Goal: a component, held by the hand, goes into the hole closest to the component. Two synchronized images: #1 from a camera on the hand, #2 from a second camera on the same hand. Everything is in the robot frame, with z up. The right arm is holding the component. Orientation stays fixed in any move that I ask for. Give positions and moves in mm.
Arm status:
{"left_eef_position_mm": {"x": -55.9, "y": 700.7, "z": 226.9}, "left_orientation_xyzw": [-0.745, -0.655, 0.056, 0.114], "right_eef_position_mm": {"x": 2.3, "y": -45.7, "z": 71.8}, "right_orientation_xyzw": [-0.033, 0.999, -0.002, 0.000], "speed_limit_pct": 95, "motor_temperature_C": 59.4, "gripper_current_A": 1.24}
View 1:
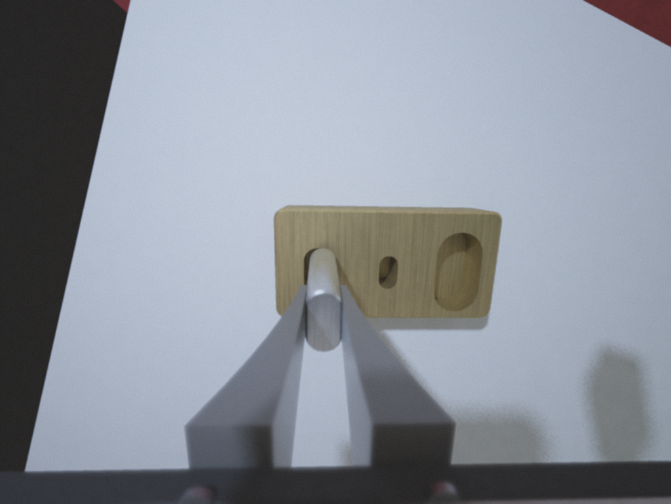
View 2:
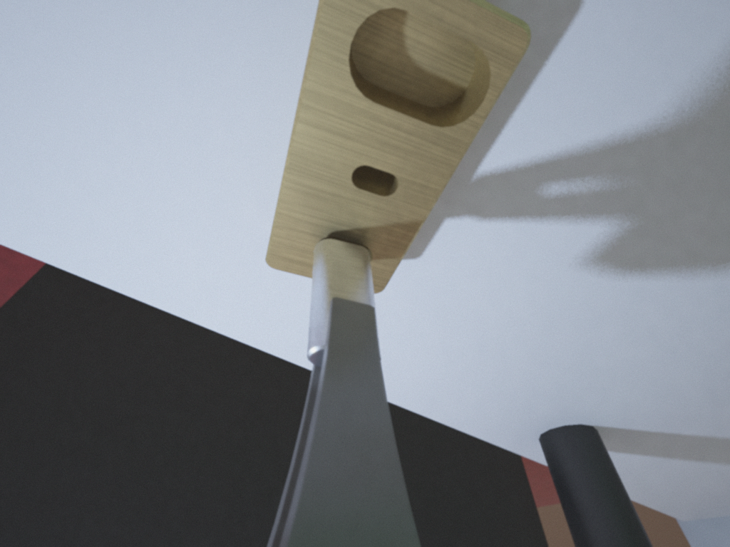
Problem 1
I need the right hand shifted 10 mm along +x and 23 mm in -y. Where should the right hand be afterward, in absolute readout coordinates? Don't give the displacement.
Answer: {"x": 12.3, "y": -68.7, "z": 71.8}
